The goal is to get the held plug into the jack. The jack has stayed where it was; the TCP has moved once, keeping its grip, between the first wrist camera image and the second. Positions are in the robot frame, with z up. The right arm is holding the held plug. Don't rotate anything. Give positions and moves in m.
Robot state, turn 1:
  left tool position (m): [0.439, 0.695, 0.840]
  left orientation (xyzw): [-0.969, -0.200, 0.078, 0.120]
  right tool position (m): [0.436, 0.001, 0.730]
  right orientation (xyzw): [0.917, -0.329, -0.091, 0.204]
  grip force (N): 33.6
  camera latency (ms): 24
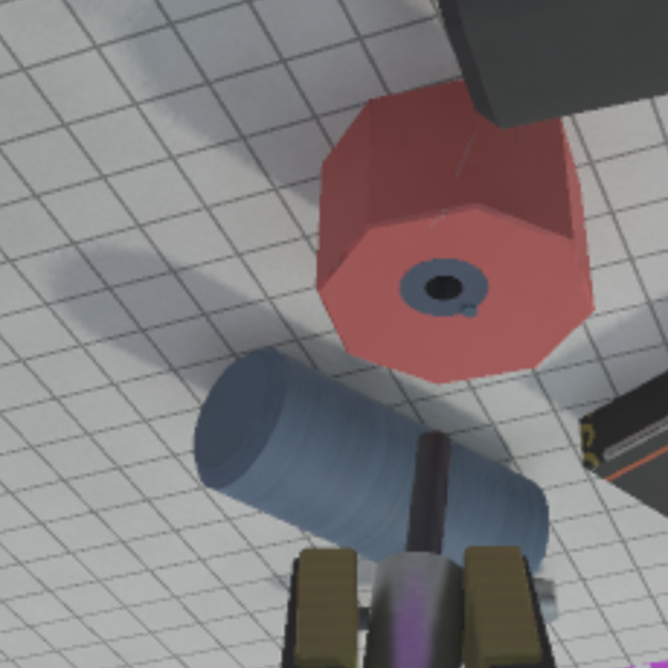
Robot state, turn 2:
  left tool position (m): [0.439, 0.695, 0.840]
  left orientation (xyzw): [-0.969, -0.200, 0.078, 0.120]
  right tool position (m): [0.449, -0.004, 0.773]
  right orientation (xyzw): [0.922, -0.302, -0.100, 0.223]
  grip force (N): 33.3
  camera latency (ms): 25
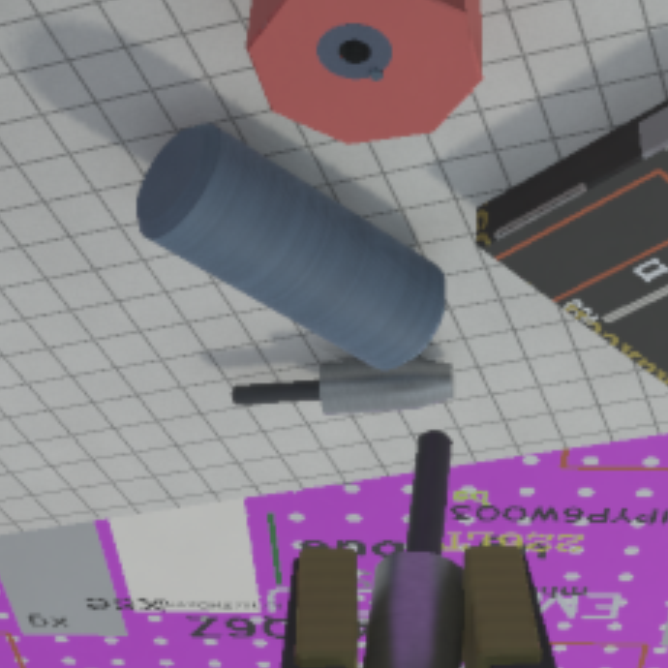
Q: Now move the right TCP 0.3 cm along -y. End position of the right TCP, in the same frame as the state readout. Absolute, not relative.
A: [0.449, -0.007, 0.773]
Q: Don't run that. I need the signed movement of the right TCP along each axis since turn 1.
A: [0.013, -0.005, 0.043]
